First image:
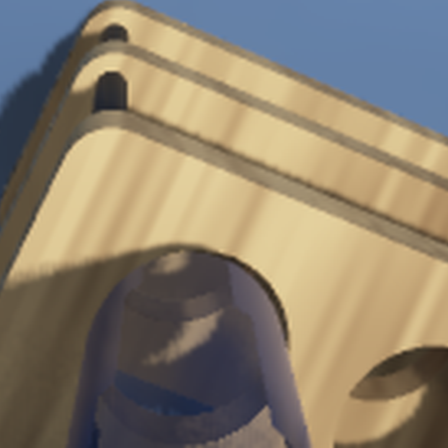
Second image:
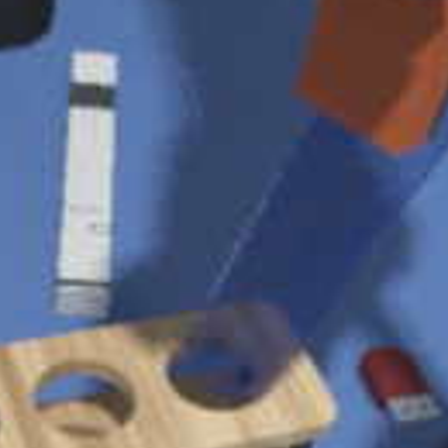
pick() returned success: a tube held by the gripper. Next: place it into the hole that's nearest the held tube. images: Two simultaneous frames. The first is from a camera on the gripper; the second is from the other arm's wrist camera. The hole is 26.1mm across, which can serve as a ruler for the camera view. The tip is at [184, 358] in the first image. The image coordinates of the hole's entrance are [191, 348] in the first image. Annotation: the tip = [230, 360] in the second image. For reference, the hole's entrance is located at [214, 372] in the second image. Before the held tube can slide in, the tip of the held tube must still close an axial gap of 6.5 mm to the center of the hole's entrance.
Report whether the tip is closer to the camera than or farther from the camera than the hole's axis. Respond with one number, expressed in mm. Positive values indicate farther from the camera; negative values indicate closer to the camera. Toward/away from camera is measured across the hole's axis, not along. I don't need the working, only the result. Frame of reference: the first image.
-3.0
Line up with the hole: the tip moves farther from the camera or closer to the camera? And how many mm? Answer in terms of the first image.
3.0 mm farther
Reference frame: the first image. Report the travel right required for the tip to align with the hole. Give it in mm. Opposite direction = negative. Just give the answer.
+1.0
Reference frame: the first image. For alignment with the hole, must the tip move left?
No
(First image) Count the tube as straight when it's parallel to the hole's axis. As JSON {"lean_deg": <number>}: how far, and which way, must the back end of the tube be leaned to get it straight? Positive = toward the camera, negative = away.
{"lean_deg": -13}
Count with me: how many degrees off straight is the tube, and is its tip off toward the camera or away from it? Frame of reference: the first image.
13 degrees, away from the camera.
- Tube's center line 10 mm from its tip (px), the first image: [185, 394]
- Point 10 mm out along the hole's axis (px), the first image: [195, 399]
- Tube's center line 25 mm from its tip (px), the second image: [268, 301]
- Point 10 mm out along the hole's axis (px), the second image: [221, 346]
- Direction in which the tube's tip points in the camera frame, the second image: [-0.22, 0.48, 0.85]
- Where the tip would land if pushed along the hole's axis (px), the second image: [226, 377]
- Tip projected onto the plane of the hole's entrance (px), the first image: [182, 327]
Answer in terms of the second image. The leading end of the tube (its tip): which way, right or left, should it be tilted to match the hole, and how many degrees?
Right, 12°
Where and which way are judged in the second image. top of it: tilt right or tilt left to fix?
left
